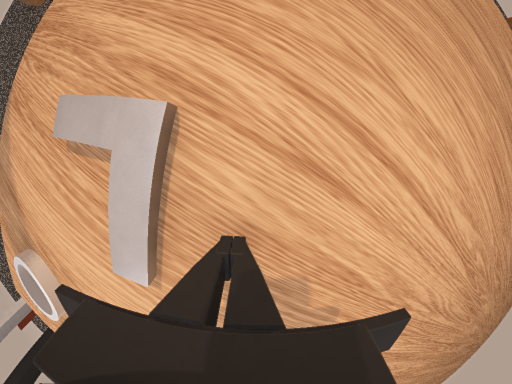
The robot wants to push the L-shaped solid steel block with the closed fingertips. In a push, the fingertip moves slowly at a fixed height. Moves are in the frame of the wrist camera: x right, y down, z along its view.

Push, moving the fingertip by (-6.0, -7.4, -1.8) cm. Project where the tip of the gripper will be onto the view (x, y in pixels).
(128, 120)

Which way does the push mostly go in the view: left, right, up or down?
up

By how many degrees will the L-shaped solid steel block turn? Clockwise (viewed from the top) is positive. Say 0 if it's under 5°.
-23
